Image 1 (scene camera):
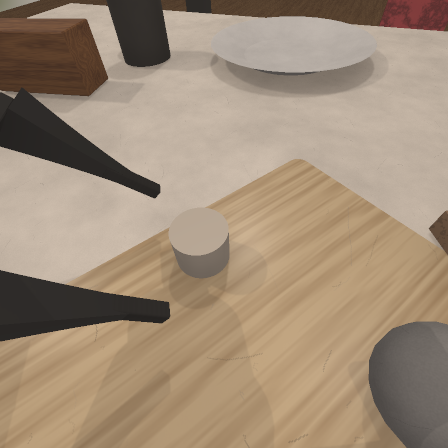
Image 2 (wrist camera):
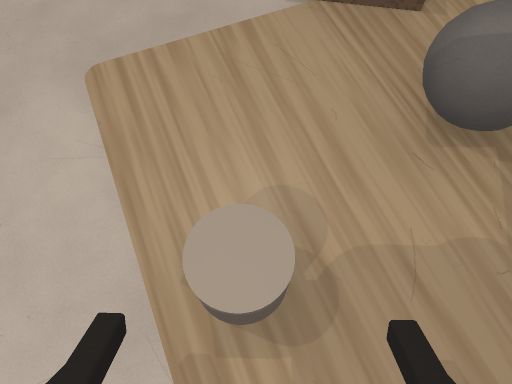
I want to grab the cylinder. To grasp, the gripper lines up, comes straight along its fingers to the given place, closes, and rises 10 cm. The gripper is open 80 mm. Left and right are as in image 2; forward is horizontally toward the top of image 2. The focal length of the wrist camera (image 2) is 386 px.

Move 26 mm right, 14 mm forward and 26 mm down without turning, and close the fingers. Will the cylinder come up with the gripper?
No
